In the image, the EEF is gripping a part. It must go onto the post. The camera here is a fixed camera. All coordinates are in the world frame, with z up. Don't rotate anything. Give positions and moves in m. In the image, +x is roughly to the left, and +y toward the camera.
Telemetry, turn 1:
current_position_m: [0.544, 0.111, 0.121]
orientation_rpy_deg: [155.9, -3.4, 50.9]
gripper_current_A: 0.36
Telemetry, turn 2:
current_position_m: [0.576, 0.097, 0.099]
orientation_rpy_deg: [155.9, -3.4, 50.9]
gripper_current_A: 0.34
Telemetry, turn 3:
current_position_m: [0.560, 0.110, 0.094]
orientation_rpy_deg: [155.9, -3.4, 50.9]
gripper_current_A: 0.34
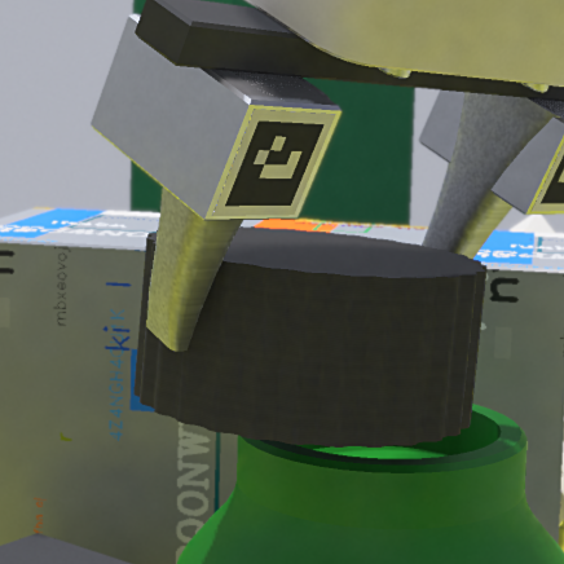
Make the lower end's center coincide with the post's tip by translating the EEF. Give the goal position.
[0.547, 0.095, 0.087]

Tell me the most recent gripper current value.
0.34 A

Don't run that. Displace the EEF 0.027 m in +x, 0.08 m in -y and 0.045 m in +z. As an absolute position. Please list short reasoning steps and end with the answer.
Now at [0.560, 0.110, 0.094]
Move by [0.027, -0.080, 0.045]
x: 0.560 + 0.027 = 0.587
y: 0.110 - 0.080 = 0.030
z: 0.094 + 0.045 = 0.139
=> [0.587, 0.030, 0.139]

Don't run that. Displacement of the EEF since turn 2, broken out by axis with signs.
[-0.016, 0.013, -0.005]
